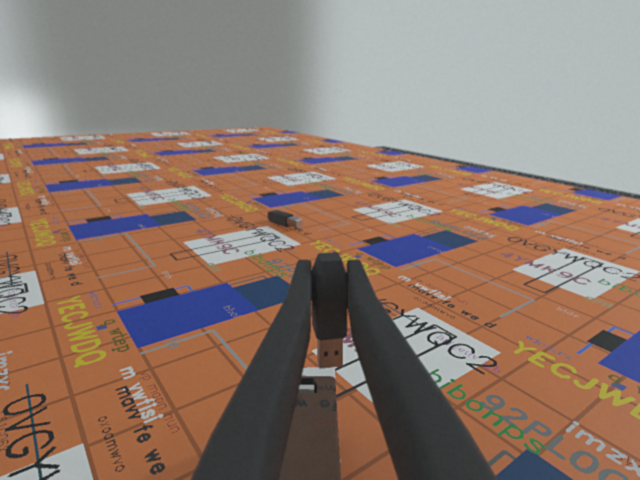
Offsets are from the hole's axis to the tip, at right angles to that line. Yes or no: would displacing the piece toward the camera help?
Yes
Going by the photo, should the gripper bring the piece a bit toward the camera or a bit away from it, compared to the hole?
A bit toward the camera, 1.5 mm.
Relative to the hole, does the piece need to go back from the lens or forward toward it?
Forward toward the lens, 1.5 mm.
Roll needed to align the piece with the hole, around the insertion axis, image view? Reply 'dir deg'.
cw 10
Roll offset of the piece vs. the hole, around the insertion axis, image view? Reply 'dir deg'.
ccw 10
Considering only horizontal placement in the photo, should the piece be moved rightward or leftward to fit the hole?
It should be moved leftward.
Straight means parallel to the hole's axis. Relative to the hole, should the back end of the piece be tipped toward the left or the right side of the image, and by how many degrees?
Toward the right side, 2 degrees
